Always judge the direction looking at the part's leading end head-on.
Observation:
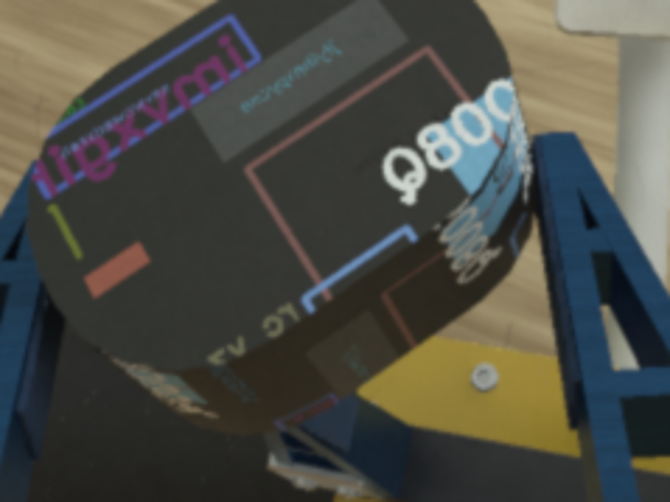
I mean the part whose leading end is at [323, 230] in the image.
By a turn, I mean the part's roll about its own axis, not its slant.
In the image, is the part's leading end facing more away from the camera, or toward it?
away
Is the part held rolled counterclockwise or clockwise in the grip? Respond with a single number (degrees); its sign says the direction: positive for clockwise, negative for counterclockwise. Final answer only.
30
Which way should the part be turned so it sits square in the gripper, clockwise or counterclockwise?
counterclockwise
